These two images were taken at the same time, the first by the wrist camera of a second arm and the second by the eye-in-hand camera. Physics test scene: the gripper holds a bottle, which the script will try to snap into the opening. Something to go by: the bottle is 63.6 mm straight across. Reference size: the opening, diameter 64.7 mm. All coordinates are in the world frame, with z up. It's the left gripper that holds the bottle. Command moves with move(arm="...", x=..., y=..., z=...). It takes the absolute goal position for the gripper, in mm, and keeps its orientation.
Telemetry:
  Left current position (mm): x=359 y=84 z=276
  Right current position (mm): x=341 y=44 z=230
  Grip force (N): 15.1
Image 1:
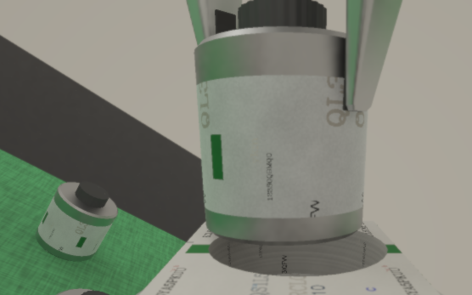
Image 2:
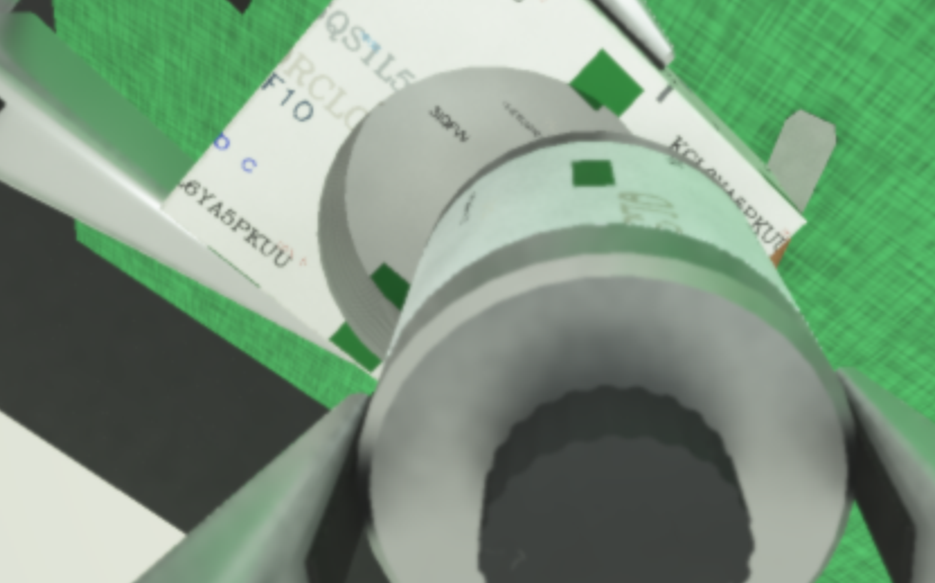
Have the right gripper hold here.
move(arm="right", x=341, y=44, z=230)

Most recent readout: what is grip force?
15.1 N
